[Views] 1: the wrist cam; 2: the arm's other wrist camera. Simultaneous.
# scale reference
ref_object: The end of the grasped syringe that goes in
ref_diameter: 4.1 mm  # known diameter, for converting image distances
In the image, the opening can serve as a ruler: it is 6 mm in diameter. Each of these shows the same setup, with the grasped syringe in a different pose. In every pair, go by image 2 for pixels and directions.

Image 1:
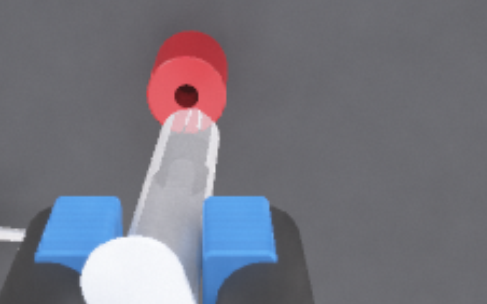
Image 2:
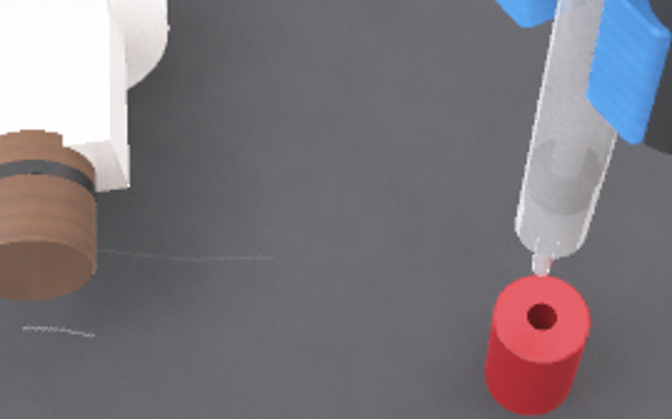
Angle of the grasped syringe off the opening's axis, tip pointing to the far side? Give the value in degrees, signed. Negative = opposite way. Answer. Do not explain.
+1
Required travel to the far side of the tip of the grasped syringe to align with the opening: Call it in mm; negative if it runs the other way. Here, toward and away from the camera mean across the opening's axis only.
-1.6
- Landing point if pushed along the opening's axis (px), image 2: (532, 307)
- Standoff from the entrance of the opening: 15.2 mm

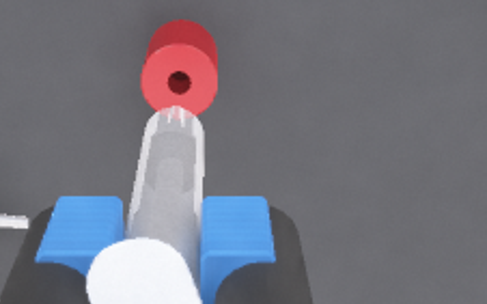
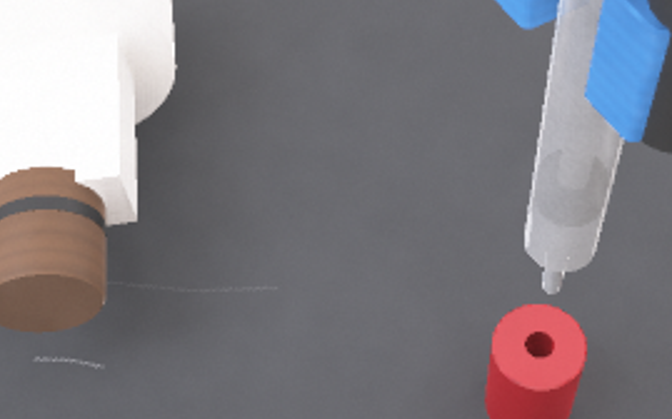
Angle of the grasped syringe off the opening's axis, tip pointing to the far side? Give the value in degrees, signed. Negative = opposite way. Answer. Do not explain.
0
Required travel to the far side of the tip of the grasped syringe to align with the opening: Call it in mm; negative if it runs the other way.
-0.1
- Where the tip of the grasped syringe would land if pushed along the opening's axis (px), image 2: (539, 344)
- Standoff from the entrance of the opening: 22.8 mm

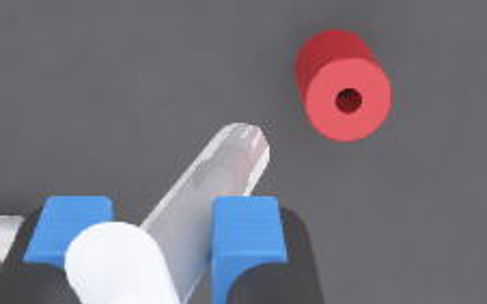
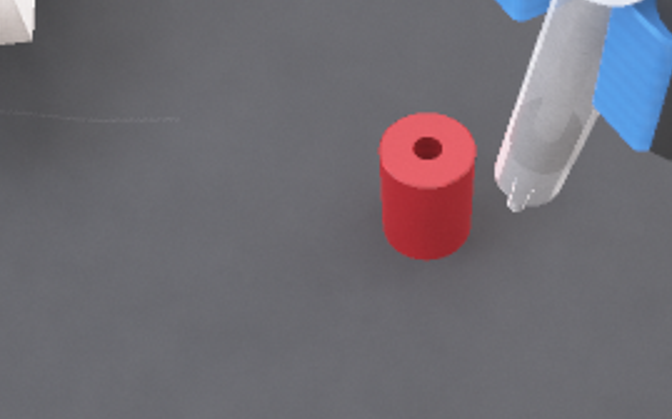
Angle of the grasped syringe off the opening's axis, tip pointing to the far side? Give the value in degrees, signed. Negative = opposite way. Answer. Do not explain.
+13
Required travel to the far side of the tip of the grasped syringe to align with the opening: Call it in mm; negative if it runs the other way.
+12.9
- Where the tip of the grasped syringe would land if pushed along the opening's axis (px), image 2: (515, 206)
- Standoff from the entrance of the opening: 0.6 mm

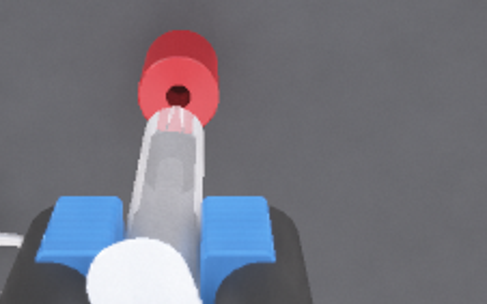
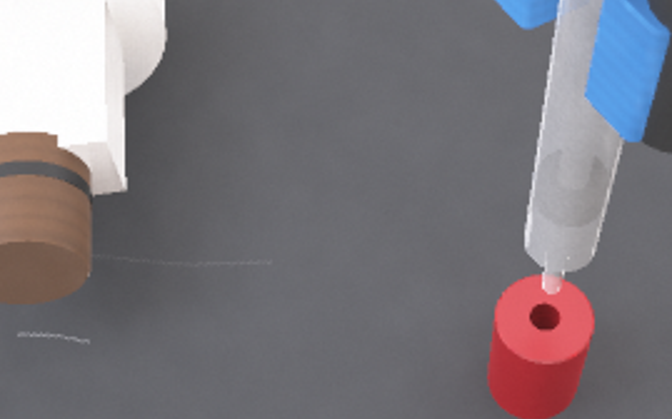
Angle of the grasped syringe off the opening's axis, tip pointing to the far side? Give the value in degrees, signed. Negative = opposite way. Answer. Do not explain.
0
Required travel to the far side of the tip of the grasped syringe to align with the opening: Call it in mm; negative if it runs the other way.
0.0
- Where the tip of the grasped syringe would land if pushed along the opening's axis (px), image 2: (545, 317)
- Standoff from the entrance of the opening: 11.4 mm
